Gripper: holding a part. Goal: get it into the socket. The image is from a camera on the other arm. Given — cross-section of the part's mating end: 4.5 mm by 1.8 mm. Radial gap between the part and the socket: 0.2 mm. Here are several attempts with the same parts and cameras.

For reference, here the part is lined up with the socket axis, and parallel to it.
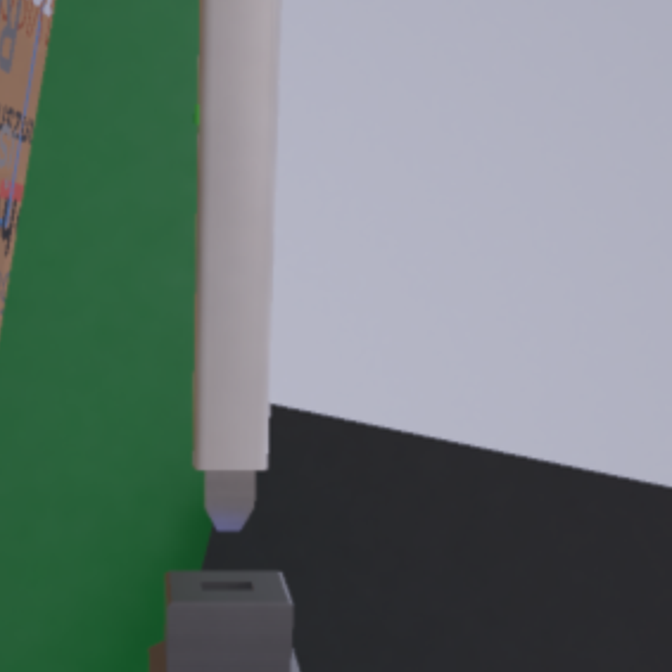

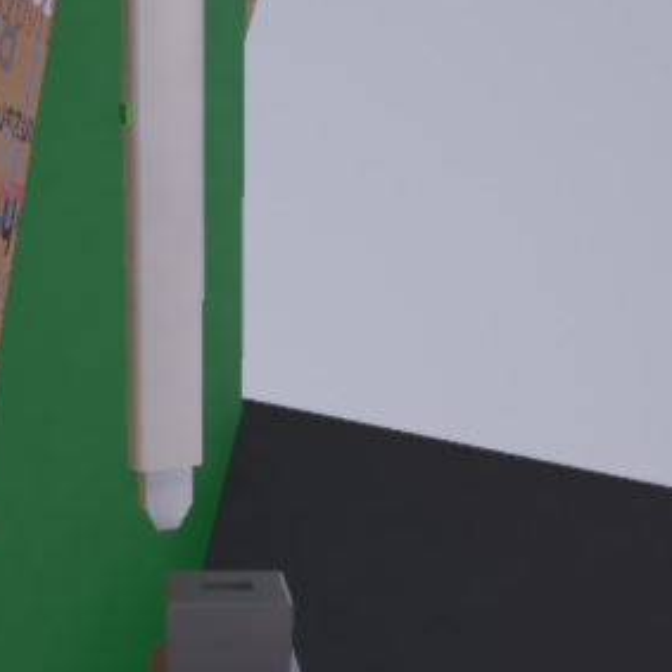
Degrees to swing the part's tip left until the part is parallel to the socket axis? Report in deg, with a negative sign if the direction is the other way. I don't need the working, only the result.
+1
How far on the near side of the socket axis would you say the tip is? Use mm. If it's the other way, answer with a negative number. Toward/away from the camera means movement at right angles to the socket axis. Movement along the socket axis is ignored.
0
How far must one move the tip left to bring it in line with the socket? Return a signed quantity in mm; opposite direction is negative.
-6
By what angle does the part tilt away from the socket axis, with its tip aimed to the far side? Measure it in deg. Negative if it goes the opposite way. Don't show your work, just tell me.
0
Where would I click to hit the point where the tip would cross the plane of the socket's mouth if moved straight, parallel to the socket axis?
[165, 586]
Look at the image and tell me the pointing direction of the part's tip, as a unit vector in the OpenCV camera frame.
[0.01, 0.96, 0.27]

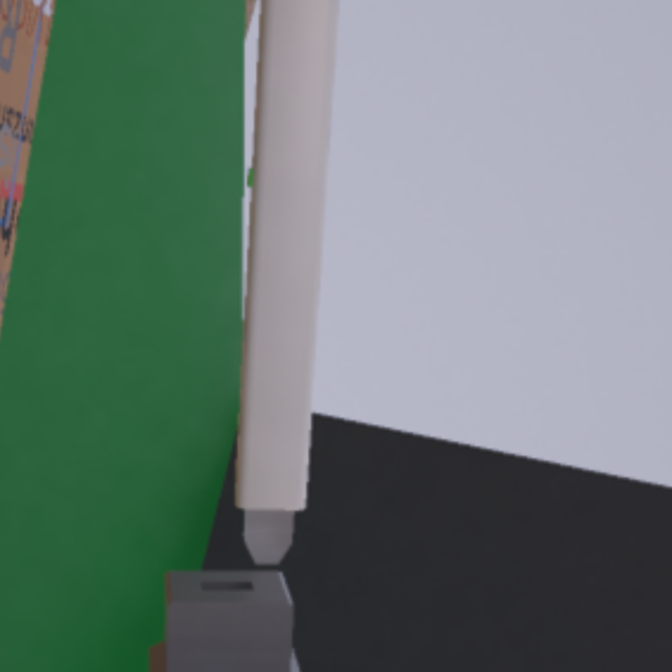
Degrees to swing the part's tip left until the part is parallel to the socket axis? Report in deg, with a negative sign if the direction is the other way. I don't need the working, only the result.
-1
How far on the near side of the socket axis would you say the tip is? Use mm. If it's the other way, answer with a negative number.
-6
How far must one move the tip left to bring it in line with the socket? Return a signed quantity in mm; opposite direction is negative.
+4
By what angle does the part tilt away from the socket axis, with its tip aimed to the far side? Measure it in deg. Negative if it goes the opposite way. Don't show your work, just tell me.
+2
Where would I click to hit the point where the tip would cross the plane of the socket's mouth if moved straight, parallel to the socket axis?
[266, 564]
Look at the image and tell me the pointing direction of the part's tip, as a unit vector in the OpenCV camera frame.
[-0.02, 0.95, 0.31]

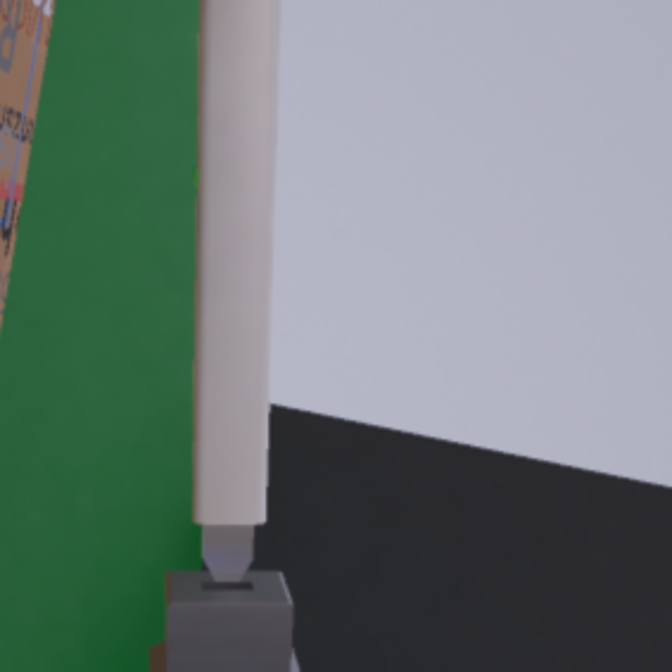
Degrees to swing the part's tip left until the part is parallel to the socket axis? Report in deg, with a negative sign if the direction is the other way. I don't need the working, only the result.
0
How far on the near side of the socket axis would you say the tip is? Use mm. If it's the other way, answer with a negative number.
0
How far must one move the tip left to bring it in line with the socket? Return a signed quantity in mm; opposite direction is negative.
0
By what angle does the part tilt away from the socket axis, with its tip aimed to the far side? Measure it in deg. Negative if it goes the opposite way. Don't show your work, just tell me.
0
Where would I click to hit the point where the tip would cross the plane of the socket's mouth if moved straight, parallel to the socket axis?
[226, 585]
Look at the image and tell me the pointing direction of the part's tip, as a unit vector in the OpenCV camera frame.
[0.00, 0.96, 0.28]
